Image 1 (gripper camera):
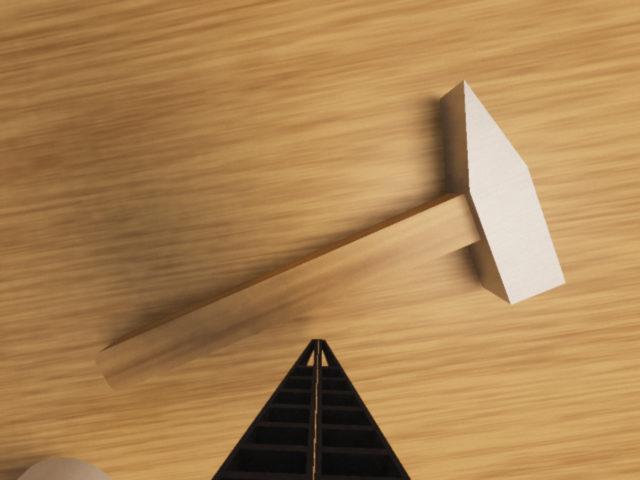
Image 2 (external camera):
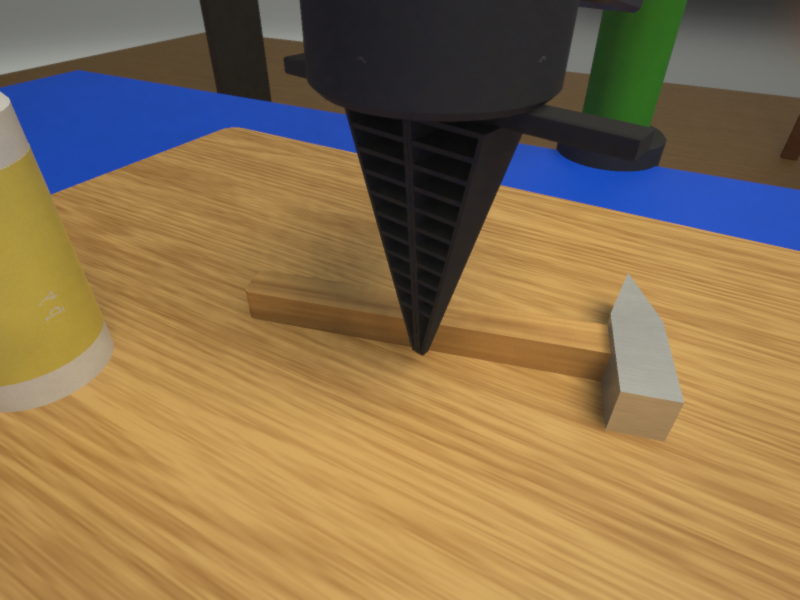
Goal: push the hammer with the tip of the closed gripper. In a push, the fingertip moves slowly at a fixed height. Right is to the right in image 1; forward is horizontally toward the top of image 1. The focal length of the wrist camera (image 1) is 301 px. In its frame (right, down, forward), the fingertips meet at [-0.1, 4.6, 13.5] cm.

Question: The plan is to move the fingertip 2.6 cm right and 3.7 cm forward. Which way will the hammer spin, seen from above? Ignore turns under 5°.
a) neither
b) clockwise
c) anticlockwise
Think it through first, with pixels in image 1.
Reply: The push goes from [318, 343] to [379, 262].
In image 1, it goes mostly up.
The center of mass is at [467, 221].
The push's line passes left of the center of mass.
Pushing up, left of the center of mass, turns it clockwise.
Answer: b
